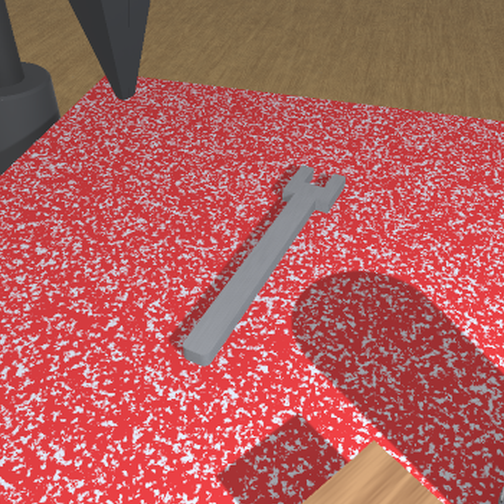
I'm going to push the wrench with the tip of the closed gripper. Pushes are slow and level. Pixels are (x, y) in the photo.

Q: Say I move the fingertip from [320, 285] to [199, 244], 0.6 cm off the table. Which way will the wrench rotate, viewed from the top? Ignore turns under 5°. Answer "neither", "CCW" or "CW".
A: CW
